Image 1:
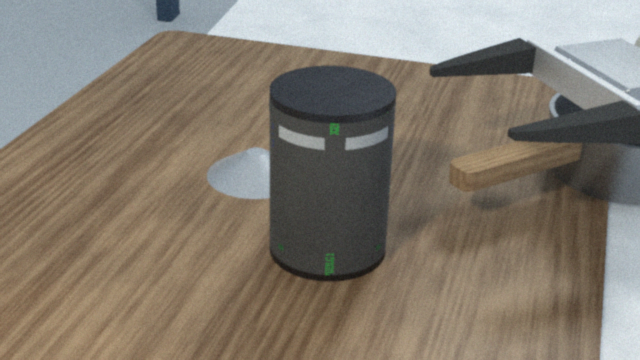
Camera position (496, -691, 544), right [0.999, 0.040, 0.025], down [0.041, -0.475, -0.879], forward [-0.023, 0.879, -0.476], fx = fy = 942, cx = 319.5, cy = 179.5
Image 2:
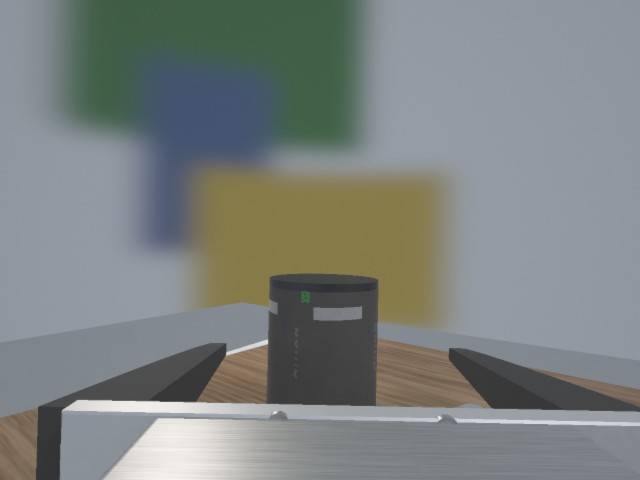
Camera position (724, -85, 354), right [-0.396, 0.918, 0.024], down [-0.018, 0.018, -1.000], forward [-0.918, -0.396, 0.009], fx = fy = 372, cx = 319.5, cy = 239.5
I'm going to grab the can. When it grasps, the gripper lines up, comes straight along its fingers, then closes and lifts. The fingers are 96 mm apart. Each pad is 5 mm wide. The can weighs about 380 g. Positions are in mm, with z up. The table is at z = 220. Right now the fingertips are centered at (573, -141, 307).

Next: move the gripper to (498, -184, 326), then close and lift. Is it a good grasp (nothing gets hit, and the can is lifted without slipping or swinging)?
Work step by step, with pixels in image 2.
Open fingertips: (245, 283) and (389, 286)
Their height above the table: 106 mm
Way in: clear.
The fingers overlap it by 28 mm from their tips.
Width at the pads: 70 mm
Once gripped, the pads press on it about 20° from head-on.
Weight: about 380 g
Center of mass: (322, 358)
The pads can hold that.
Answer: Yes.
